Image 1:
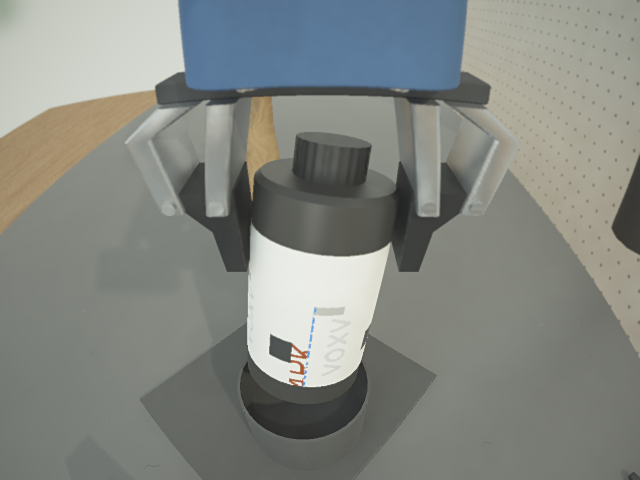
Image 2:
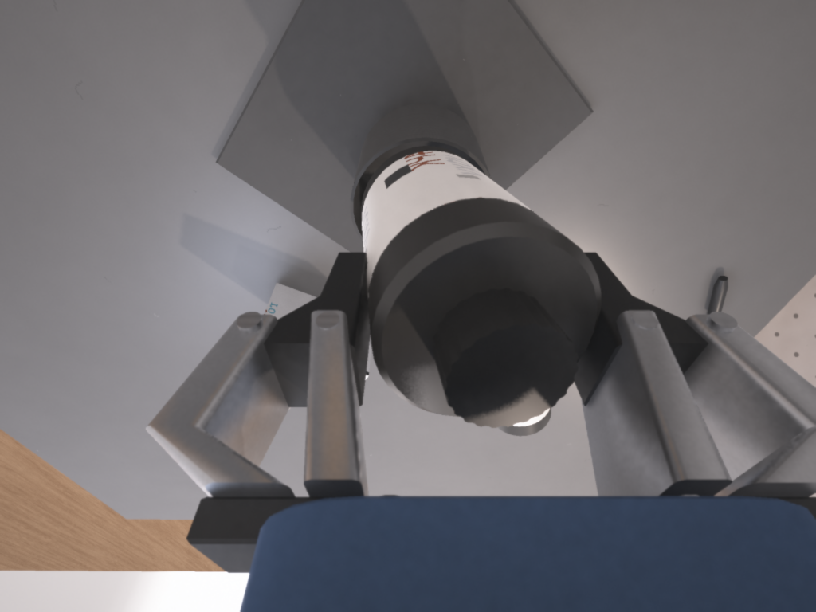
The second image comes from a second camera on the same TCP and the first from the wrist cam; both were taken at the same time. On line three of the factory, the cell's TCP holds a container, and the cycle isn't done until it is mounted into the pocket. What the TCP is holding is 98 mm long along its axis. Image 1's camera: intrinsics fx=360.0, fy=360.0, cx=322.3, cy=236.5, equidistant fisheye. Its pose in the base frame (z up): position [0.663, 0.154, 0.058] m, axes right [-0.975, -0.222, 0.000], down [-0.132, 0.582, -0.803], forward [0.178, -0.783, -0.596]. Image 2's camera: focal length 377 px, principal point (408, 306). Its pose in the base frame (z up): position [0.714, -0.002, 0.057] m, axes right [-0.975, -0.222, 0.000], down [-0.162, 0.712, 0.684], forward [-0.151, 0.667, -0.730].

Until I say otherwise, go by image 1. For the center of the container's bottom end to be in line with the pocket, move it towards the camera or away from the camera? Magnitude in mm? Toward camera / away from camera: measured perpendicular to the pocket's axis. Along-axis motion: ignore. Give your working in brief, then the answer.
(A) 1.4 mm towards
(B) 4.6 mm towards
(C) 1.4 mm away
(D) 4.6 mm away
Image 1: leading end at (302, 364), pocket at (303, 380)
Image 2: leading end at (423, 210), pocket at (422, 212)
Let g be the gap along the axis, d the offset away from image 1's camera, and s the offset to the right in image 1
s ≈ 0.3 mm
In image 1 it looks 7.6 mm out along the axis: 0.51 g + 0.86 d = 7.6
In image 2 it looks -0.5 mm out along the axis: 0.49 g - 0.87 d - 0.02 s = -0.5
Solving: g = 7.2 mm, d = 4.6 mm
=> B

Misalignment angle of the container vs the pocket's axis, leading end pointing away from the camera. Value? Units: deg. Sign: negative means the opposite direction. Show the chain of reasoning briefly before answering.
Leading end at (302, 364)
50 mm back along its center line: (315, 268)
If it were straight, that would be at (296, 284)
The difference has a component of 17.4 px away from the camera
At about 1.91 px/mm, that's 17.4 / 1.91 = 9.1 mm
Its back end leans asin(9.1 / 50) = 10° that way, so its leading end points towards the camera
=> -10

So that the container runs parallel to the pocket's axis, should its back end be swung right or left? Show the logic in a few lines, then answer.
Leading end at (302, 364)
50 mm back along its center line: (315, 268)
If it were straight, that would be at (296, 284)
The difference has a component of 20.7 px right
At about 2.8 px/mm, that's 20.7 / 2.8 = 7.4 mm
Its back end leans asin(7.4 / 50) = 9° that way, so its leading end points left
=> left
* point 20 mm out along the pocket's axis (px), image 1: (301, 356)
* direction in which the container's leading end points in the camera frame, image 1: [-0.13, 0.90, 0.42]
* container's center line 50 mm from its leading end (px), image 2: (451, 265)
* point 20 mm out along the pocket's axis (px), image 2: (424, 238)
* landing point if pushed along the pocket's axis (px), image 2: (422, 202)
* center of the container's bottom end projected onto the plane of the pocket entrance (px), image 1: (303, 372)
